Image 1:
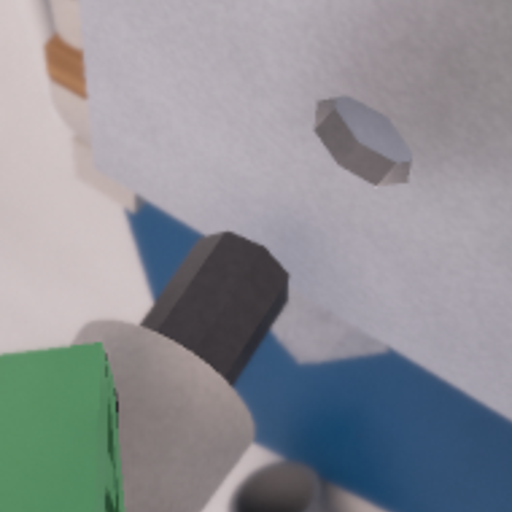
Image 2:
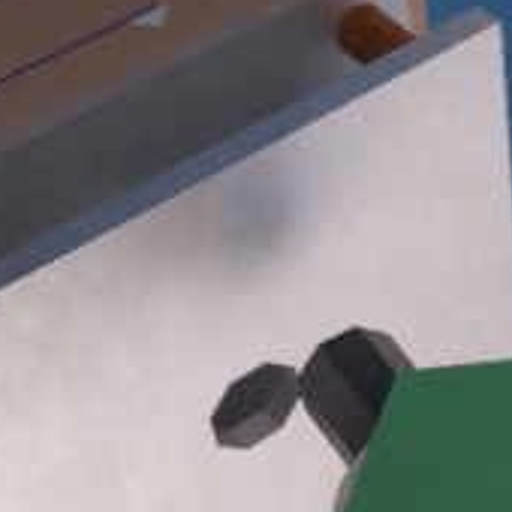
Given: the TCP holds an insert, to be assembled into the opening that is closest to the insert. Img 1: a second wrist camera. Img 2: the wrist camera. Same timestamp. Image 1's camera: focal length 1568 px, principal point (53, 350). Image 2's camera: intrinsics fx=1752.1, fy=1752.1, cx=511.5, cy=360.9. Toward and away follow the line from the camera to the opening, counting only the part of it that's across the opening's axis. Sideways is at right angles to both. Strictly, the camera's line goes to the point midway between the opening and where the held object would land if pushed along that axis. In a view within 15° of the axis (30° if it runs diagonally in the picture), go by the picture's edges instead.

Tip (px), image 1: (245, 266)
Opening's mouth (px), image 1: (362, 142)
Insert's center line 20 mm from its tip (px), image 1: (126, 445)
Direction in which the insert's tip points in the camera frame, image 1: [0.53, -0.74, 0.40]
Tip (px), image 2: (344, 367)
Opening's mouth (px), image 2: (256, 406)
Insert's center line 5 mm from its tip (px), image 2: (373, 405)
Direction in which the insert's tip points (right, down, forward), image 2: [-0.53, -0.61, 0.59]
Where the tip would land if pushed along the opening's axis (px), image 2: (278, 304)
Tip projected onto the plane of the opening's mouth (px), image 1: (311, 191)
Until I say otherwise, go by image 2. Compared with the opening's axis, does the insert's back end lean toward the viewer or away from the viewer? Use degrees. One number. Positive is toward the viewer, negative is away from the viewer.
2
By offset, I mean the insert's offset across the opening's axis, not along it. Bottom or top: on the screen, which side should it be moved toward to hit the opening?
bottom
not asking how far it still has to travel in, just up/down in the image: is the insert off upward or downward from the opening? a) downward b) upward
b
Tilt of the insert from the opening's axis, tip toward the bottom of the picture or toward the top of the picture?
Up
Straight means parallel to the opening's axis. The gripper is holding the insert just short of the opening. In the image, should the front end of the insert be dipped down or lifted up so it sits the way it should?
down
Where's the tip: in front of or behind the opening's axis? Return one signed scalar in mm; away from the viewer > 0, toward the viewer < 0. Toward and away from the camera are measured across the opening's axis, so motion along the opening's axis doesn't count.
-8
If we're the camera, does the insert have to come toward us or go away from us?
away from us
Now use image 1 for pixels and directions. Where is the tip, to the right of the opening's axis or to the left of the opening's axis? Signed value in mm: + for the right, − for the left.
0
